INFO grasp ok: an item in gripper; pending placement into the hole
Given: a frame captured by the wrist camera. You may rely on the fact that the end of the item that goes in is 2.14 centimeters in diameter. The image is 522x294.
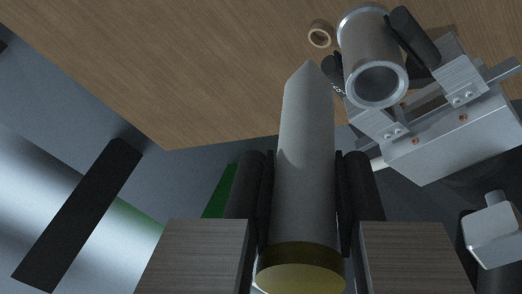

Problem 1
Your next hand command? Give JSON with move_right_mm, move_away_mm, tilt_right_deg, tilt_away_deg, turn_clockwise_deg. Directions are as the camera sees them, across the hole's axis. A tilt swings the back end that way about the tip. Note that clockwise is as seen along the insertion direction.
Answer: {"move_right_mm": 30.4, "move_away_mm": 18.8, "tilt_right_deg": 2, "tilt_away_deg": 0, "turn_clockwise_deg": 0}
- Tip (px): (310, 64)
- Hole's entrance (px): (377, 87)
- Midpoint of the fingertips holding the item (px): (304, 167)
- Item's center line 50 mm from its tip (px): (306, 143)
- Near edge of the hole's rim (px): (376, 68)
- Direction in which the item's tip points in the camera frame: [0.06, -0.73, 0.68]
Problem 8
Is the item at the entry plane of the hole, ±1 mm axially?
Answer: Yes
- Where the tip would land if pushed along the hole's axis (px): (310, 64)
